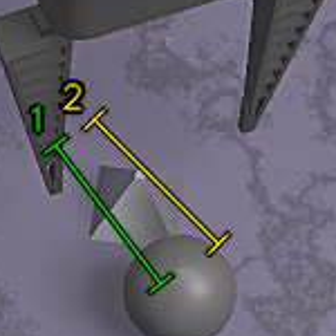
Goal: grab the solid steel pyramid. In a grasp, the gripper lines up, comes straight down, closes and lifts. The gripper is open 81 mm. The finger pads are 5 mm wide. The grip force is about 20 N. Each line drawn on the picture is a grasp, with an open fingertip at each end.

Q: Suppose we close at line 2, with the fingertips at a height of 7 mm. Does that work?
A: No.
